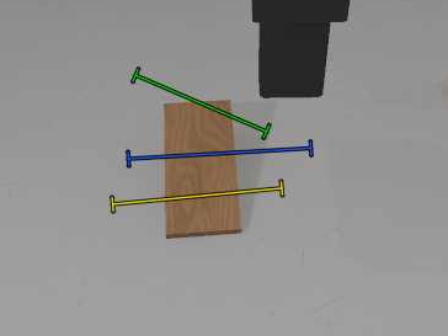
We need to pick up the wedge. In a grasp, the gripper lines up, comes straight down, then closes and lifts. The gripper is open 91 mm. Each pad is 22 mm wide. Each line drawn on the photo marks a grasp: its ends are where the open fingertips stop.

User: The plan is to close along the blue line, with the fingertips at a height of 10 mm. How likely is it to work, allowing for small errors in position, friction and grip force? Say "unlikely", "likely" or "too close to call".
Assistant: likely
